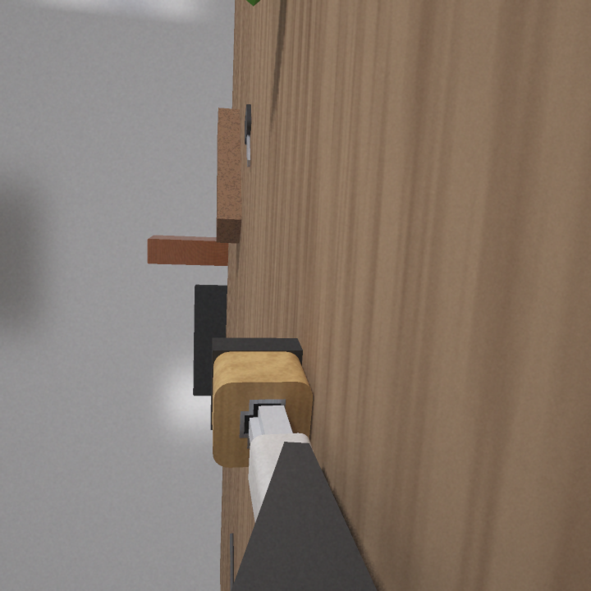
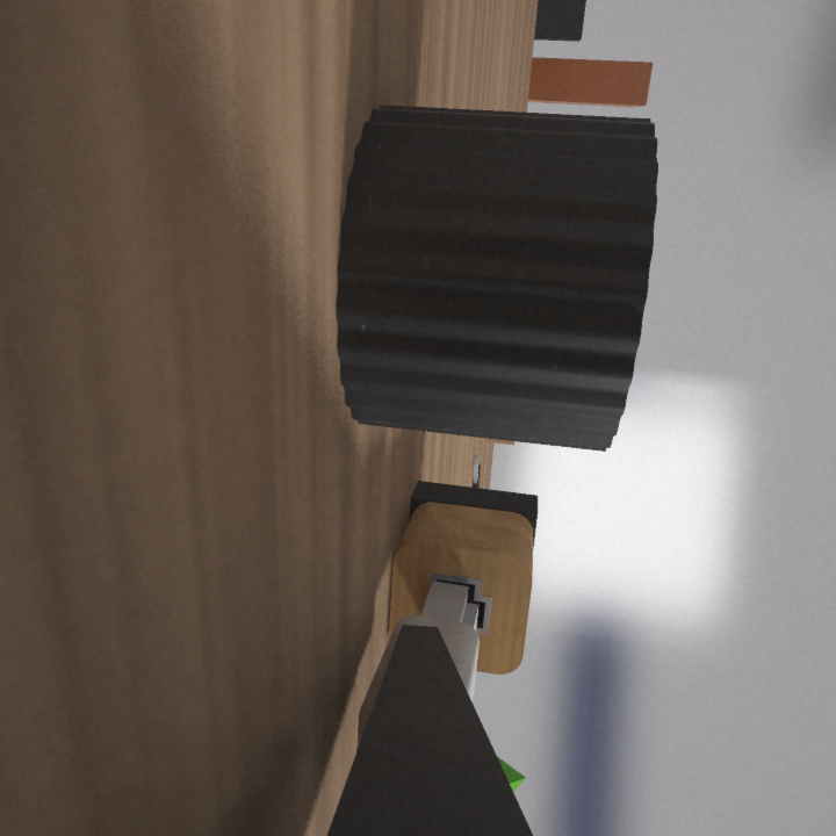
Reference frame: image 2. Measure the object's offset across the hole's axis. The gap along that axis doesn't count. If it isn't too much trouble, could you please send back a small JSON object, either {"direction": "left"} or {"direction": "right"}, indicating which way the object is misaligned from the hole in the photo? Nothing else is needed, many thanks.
{"direction": "left"}

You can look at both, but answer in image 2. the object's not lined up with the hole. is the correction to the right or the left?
to the right

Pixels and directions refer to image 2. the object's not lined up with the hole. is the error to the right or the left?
to the left
